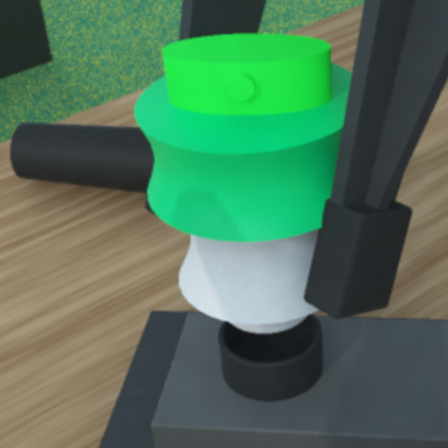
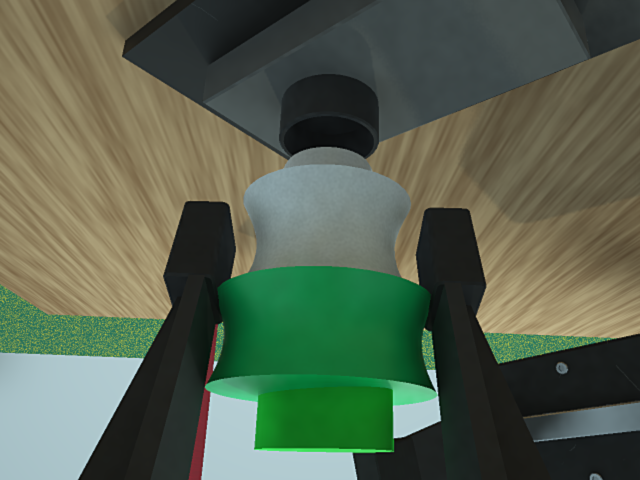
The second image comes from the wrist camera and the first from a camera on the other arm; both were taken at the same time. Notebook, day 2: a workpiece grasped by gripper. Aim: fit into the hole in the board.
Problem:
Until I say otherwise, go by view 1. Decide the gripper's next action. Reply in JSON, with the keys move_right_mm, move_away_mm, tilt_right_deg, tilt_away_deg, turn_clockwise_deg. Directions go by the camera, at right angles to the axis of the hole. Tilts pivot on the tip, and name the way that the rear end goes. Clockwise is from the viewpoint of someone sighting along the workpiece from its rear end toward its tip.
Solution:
{"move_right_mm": 0.0, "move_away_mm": 0.0, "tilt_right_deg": 0, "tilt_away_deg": 0, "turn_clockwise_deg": 0}
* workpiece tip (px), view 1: [267, 305]
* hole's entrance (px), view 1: [269, 331]
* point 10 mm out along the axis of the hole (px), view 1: [266, 298]
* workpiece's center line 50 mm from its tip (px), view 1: [251, 114]
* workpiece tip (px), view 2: [328, 170]
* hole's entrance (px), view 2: [328, 143]
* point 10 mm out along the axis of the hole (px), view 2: [327, 177]
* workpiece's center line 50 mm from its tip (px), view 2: [321, 376]
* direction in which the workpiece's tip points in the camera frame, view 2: [0.03, -0.92, 0.39]
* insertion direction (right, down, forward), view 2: [0.03, -0.92, 0.39]
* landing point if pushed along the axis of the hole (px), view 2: [328, 143]
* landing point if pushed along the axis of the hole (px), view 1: [269, 331]
